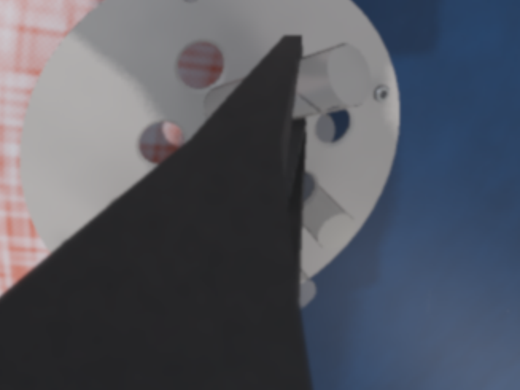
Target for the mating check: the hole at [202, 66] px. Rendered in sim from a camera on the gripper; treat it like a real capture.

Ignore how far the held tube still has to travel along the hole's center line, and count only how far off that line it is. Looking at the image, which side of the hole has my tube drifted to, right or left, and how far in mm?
Right, 2.2 mm
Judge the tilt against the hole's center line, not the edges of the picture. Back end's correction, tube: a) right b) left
b
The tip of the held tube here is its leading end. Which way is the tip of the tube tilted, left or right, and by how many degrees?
Left, 21 degrees
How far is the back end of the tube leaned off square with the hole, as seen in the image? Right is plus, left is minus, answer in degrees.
21°
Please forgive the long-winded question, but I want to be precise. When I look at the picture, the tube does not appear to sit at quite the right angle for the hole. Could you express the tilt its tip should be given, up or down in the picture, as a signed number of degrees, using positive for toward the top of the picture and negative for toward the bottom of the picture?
+25°
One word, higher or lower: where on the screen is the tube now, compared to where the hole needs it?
lower
